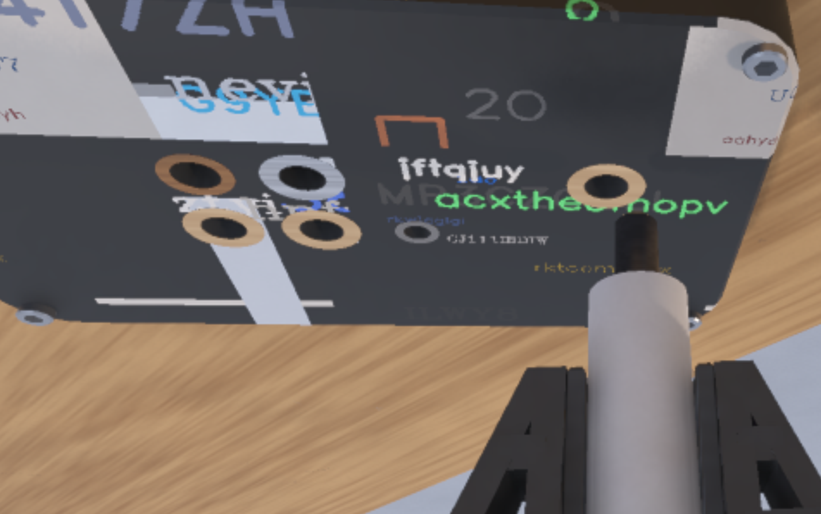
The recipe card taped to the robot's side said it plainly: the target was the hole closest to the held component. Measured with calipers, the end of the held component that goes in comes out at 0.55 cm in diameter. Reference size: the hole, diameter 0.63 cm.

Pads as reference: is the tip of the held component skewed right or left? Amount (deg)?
0°

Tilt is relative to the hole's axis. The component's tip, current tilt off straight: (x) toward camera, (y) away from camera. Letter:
y

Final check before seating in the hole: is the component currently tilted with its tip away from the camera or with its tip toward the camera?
It is tilted with its tip 2° away from the camera.

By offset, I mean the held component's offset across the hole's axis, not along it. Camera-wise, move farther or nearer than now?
Farther

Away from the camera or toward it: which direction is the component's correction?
Away from the camera.

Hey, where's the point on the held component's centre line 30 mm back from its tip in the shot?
(642, 456)

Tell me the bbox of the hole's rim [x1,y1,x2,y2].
[584, 174, 628, 198]

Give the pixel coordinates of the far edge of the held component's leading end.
(635, 227)

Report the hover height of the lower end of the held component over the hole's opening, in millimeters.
8.0 mm

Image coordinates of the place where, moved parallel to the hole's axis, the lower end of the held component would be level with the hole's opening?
(634, 168)

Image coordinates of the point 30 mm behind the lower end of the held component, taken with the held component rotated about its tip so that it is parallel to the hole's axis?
(641, 459)
